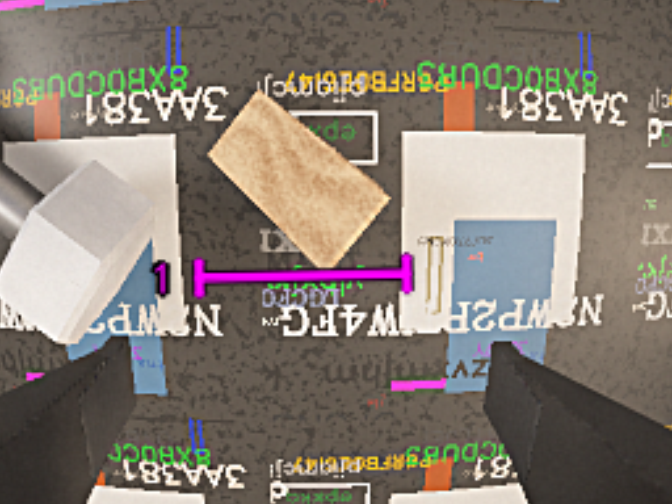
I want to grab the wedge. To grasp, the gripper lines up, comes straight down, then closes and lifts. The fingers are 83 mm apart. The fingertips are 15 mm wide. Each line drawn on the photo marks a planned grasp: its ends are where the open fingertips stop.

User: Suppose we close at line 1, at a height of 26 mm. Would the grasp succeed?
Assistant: No
